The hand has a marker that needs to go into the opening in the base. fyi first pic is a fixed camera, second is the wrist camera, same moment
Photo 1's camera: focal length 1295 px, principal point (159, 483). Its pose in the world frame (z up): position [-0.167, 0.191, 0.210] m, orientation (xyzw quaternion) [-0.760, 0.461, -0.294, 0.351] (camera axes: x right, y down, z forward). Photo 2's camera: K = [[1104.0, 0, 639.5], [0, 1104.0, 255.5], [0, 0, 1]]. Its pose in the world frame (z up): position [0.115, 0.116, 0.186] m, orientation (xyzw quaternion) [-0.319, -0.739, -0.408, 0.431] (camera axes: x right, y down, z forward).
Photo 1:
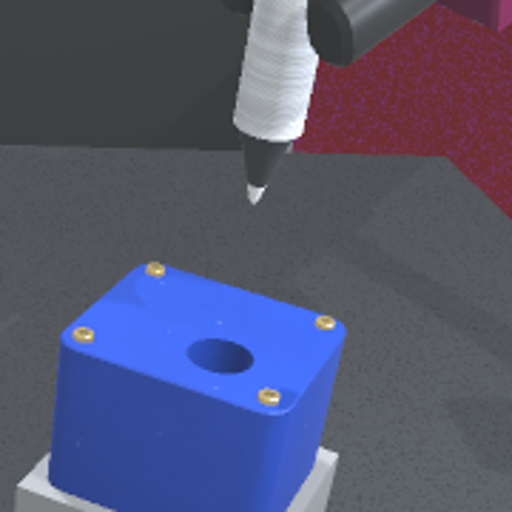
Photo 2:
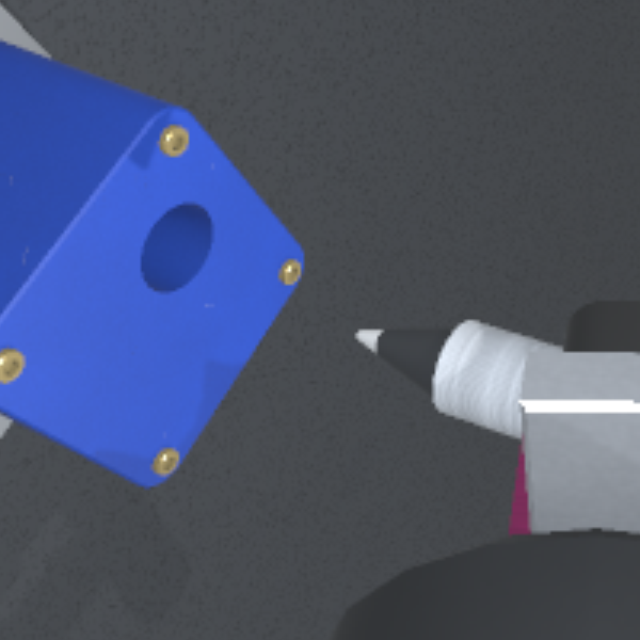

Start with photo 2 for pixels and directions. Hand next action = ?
Tilt the marker's back end 5 degrees down in the image, pivoting on its leading end. Move the marker 1 mm up in the image and 1 mm farther from the camera. Then guide it straight in.
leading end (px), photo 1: (253, 201)
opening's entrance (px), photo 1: (220, 355)
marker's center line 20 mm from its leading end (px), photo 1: (270, 112)
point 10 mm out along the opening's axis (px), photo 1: (227, 317)
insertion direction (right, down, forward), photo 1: [-0.12, 0.81, 0.58]
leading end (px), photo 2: (359, 334)
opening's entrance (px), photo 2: (178, 248)
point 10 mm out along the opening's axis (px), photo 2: (226, 268)
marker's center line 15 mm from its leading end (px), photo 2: (445, 362)
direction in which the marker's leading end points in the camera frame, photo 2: [-0.92, -0.25, 0.30]
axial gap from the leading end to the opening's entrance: 37 mm
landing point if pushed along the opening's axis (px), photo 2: (169, 254)
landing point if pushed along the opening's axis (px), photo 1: (226, 353)
